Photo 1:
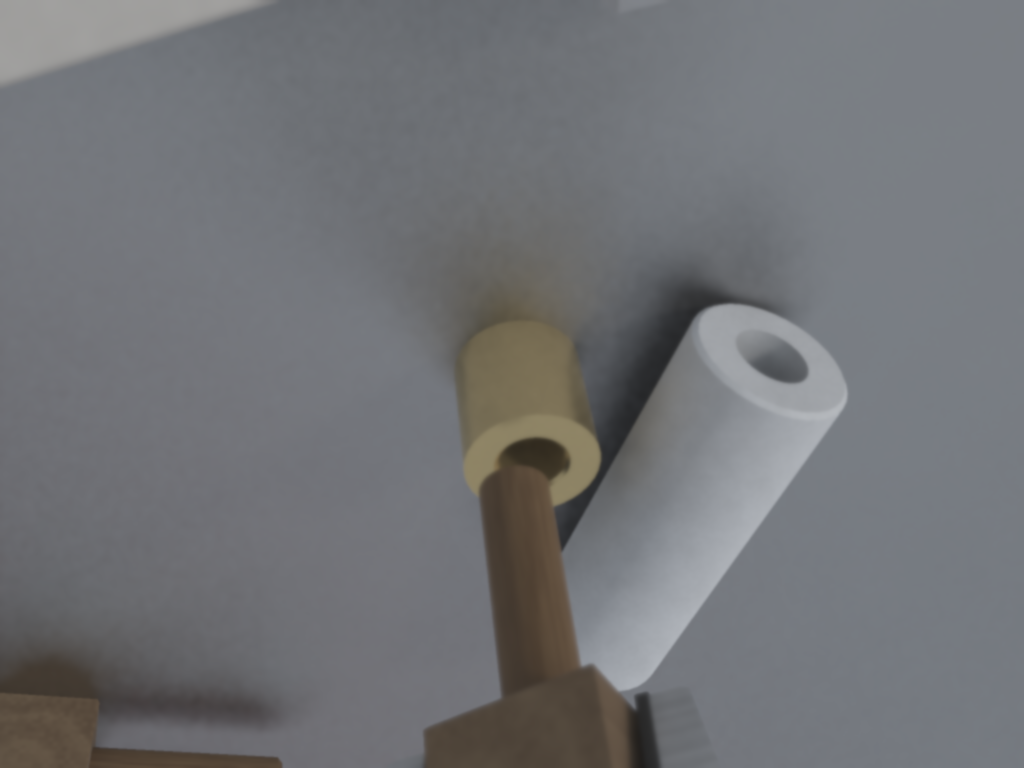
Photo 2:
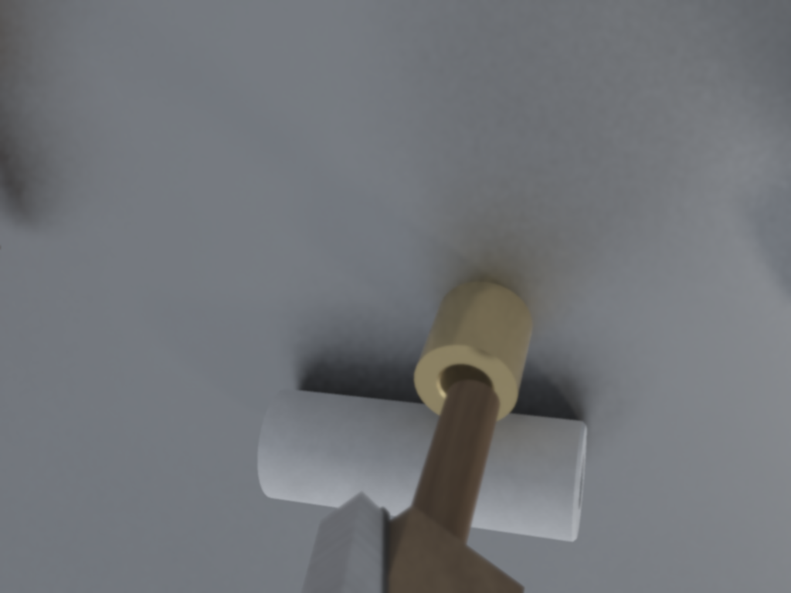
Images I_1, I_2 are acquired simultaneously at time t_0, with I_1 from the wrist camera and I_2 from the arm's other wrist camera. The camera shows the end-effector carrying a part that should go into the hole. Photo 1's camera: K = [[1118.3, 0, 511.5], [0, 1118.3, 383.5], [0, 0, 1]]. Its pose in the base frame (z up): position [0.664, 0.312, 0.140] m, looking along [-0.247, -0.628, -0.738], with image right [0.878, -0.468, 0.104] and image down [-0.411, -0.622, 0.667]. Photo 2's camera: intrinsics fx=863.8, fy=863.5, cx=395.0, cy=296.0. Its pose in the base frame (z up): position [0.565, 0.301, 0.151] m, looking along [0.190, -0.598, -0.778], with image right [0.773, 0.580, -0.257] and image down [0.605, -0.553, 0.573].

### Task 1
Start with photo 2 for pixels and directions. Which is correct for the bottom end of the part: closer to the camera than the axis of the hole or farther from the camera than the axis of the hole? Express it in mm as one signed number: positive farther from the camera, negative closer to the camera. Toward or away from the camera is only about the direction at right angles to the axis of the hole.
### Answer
-6
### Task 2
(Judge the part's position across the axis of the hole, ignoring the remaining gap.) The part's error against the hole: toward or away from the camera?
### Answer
Toward
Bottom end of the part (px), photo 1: (513, 484)
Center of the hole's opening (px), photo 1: (532, 464)
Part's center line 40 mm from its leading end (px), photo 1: (549, 734)
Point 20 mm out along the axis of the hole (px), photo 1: (549, 567)
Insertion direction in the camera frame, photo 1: [-0.10, -0.67, 0.74]
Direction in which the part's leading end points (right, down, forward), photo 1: [-0.10, -0.67, 0.74]
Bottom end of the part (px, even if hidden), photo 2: (474, 397)
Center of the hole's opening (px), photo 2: (465, 386)
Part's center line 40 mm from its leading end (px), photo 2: (425, 571)
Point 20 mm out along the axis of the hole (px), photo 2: (443, 457)
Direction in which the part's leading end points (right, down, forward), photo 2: [0.26, -0.57, 0.78]
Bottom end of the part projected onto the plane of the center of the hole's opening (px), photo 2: (482, 367)
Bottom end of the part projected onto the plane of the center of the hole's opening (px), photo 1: (507, 442)
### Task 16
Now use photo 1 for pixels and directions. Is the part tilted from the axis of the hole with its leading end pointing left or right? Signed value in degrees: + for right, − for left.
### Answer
0
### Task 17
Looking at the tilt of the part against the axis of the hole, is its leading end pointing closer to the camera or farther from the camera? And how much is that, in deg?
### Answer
0 deg
